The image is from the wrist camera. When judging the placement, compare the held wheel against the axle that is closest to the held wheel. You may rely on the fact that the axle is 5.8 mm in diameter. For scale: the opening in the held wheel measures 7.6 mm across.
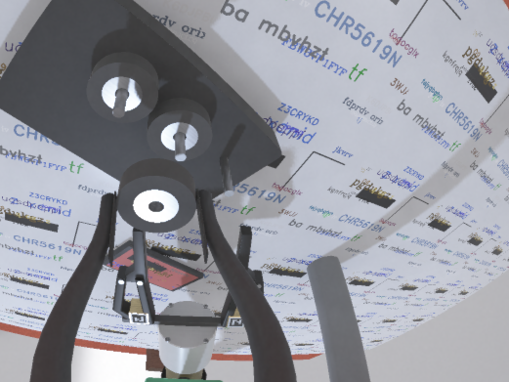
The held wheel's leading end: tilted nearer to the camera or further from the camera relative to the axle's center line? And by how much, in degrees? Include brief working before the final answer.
Leading end at (157, 187)
10 mm back along its center line: (156, 201)
If it were straight, that would be at (157, 203)
The difference has a component of 1.5 px nearer to the camera
At about 1.36 px/mm, that's 1.5 / 1.36 = 1.1 mm
Its rear end leans asin(1.1 / 10) = 6° that way, so its leading end points further from the camera
So: 6° further

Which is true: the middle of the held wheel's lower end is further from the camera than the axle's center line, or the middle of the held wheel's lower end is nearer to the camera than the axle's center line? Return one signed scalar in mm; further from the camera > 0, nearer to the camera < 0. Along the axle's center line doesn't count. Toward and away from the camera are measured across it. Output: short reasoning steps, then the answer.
Leading end at (157, 187), axle at (180, 157)
Gap along the axis ≈ 19.9 mm
Pushed straight on, it lands at (158, 160)
Its miss has a component of 2.5 px further from the camera
Scale that way ≈ 1.38 px/mm
Offset = 2.5 / 1.38 = 1.8 mm
So: 1.8
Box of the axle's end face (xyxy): [175, 153, 186, 161]
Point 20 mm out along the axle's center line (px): (181, 185)
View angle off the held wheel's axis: 42°
